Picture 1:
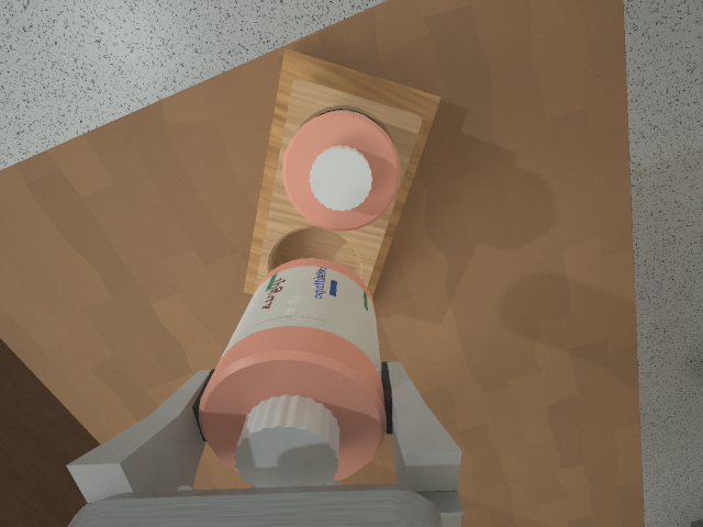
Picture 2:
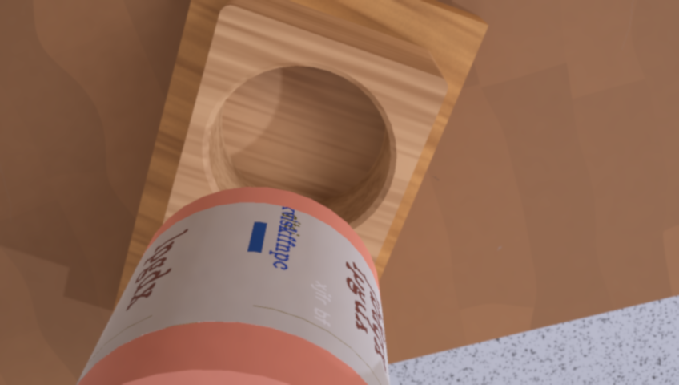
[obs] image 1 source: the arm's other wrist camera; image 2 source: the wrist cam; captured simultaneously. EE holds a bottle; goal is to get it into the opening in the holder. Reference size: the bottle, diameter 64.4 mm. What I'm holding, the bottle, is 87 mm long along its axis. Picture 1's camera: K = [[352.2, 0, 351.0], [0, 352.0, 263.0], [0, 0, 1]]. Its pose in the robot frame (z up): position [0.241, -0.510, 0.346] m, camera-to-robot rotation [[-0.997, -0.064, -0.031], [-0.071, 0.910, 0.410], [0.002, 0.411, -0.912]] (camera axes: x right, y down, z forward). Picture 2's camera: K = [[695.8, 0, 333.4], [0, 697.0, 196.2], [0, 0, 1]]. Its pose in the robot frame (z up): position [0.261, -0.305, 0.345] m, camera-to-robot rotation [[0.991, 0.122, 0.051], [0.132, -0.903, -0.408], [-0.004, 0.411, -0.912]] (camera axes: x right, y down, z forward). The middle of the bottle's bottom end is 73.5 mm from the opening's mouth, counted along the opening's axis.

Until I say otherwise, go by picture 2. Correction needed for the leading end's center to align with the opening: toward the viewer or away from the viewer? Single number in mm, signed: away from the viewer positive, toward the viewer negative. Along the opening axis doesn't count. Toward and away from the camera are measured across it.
-11.9
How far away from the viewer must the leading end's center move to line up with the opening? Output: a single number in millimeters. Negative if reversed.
-11.9
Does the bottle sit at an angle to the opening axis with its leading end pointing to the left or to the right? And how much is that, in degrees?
0°
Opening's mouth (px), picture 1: [315, 271]
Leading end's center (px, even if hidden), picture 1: [314, 311]
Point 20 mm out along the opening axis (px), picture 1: [312, 284]
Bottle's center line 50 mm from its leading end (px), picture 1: [302, 378]
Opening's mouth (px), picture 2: [299, 157]
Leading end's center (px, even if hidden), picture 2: [260, 293]
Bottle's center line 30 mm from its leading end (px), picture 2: [247, 362]
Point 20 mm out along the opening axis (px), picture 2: [296, 179]
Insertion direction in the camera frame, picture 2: [0.00, -0.41, 0.91]
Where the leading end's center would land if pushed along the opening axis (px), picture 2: [280, 185]
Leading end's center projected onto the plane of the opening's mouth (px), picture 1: [323, 257]
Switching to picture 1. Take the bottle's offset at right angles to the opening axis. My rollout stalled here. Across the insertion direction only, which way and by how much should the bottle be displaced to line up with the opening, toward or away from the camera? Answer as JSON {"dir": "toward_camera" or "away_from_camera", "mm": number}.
{"dir": "away_from_camera", "mm": 12.3}
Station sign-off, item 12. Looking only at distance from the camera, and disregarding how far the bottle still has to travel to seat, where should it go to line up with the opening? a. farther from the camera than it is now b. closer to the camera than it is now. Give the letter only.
a
